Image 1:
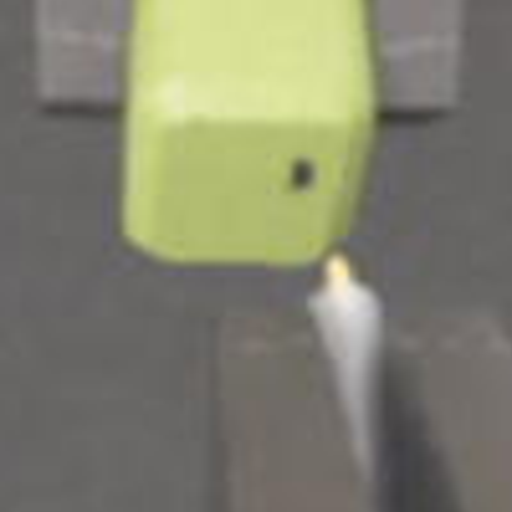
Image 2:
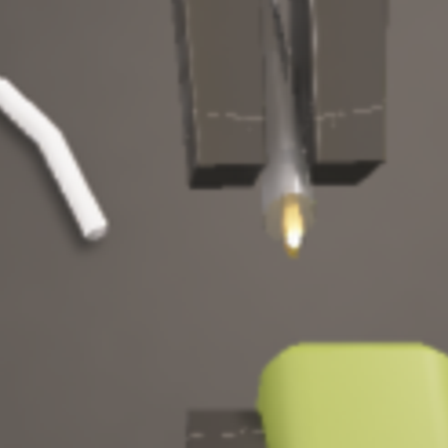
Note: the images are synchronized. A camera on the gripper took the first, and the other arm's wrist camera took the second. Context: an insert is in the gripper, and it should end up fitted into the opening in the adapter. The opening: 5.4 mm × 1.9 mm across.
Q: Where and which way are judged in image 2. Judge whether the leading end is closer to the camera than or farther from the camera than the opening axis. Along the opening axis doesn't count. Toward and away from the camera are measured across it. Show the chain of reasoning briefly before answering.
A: Image 2: leading end at (293, 251), opening at (307, 383)
Image 1: leading end at (334, 264), opening at (302, 175)
Let g be the gap along the axis, d the offset away from image 2's camera, and s the offset to the right in image 2
s ≈ -0.1 mm
In image 2 it looks 14.3 mm out along the axis: 0.85 g - 0.52 d = 14.3
In image 1 it looks 7.0 mm out along the axis: 0.82 g + 0.55 d - 0.17 s = 7.0
Solving: g = 12.9 mm, d = -6.5 mm
Final answer: closer
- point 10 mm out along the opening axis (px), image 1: (309, 277)
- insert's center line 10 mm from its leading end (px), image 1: (346, 377)
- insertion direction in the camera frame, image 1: [0.01, -0.81, 0.59]
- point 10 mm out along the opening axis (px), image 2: (300, 305)
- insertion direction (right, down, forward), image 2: [0.02, 0.81, -0.59]
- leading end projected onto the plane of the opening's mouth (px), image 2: (303, 351)
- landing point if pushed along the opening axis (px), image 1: (324, 131)
